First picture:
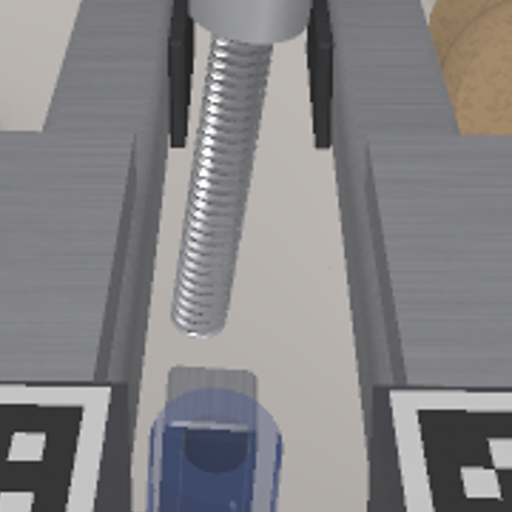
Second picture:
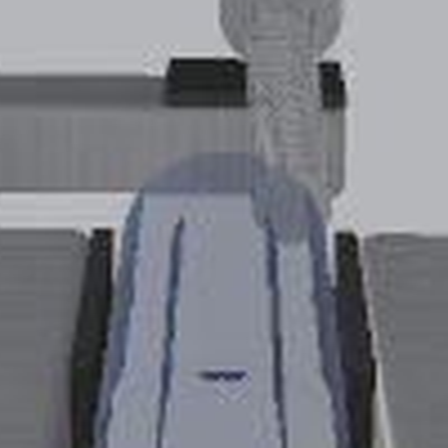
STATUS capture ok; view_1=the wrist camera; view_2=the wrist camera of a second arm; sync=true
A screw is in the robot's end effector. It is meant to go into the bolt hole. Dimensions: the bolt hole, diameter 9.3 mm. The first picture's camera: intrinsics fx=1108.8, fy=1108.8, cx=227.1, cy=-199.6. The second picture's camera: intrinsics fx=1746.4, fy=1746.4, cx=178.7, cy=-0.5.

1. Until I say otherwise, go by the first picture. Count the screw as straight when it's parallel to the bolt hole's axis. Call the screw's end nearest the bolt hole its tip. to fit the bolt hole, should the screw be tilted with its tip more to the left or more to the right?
right

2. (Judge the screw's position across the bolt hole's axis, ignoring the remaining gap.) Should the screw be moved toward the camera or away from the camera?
toward the camera

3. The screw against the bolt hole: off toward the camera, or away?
away

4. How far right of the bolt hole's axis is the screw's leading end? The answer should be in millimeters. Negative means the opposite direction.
-3.7

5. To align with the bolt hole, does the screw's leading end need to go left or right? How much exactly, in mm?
right, 3.7 mm
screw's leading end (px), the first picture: (198, 318)
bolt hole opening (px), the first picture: (216, 442)
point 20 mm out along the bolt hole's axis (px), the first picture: (225, 324)
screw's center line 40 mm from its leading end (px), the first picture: (238, 65)
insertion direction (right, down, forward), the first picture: [-0.06, 0.95, 0.31]
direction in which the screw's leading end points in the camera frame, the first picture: [-0.14, 0.94, 0.31]
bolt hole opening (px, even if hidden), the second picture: (223, 245)
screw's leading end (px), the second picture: (292, 211)
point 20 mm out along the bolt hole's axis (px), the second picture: (225, 153)
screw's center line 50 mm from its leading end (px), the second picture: (280, 5)
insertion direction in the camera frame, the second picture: [-0.03, 0.32, -0.95]
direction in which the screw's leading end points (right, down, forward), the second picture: [-0.03, 0.39, -0.92]
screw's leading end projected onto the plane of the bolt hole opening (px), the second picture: (297, 283)
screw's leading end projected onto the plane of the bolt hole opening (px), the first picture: (192, 400)

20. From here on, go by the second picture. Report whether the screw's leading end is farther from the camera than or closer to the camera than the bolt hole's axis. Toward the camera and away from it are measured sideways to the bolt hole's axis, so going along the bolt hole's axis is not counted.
farther

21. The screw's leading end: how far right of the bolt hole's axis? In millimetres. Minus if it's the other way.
6.4

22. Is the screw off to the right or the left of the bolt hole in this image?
The right
